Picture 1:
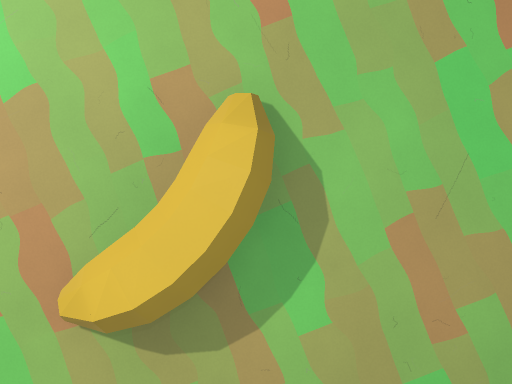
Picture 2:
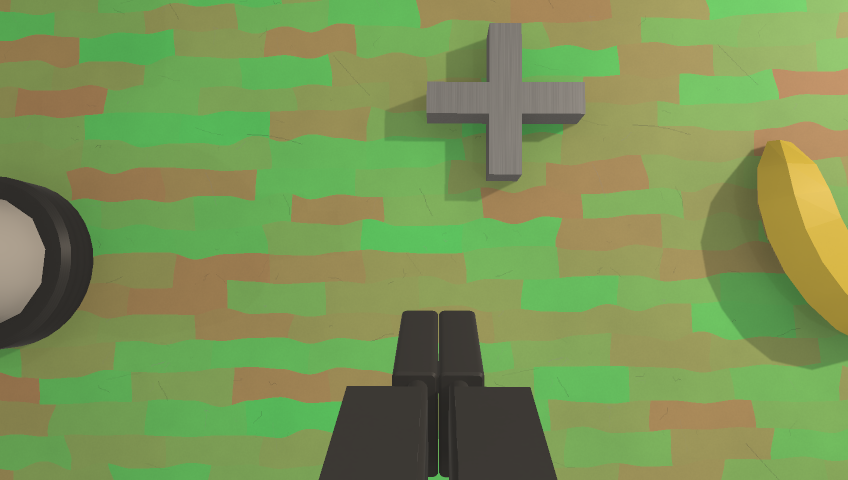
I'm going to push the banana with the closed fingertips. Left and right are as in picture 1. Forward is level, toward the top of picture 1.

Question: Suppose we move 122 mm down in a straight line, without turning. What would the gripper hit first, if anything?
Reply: Nothing
